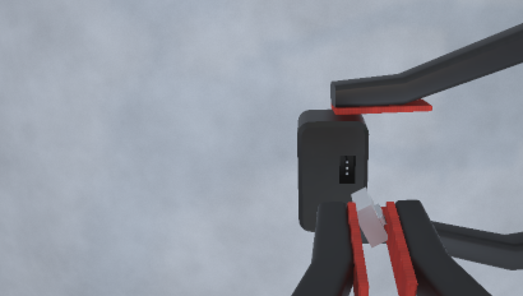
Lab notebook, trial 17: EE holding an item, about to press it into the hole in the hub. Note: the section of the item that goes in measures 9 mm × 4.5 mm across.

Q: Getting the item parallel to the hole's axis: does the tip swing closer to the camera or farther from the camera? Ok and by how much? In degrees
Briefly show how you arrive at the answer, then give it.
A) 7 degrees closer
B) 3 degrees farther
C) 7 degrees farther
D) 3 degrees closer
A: Tip at (365, 204)
10 mm back along its center line: (368, 216)
If it were straight, that would be at (369, 220)
The difference has a component of 4.0 px closer to the camera
At about 3.38 px/mm, that's 4.0 / 3.38 = 1.2 mm
Its tail end leans asin(1.2 / 10) = 7° that way, so its tip points farther from the camera
Answer: A
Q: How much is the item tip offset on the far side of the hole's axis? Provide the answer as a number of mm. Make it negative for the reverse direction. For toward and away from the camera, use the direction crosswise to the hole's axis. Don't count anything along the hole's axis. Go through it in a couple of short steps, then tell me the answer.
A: Tip at (365, 204), hole at (347, 169)
Gap along the axis ≈ 20.1 mm
Pushed straight in, it lands at (358, 177)
Its miss has a component of 9.6 px farther from the camera
Scale that way ≈ 2.94 px/mm
Offset = 9.6 / 2.94 = 3.3 mm
Answer: 3.3
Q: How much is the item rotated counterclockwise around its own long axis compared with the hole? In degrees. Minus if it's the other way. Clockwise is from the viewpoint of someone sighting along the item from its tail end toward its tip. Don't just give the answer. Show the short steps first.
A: Across its tip, its midline runs from (358, 207) to (372, 200)
Matched to the hole, that would run from (357, 204) to (373, 203)
So it's rolled about 28° counterclockwise
Answer: 28
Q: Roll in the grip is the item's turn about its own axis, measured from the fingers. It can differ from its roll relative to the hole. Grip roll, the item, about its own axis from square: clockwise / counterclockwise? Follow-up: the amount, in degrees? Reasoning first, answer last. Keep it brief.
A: Across its tip, its midline runs from (358, 207) to (372, 200)
Square in the fingers, that would run from (357, 204) to (373, 203)
So it's rolled about 27° counterclockwise
Answer: Counterclockwise, 27 degrees
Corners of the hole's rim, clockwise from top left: (339, 155), (355, 155), (355, 183), (339, 183)
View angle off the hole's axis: 22 degrees
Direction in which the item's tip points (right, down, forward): [0.02, -0.16, 0.99]
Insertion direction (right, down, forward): [-0.01, -0.27, 0.96]
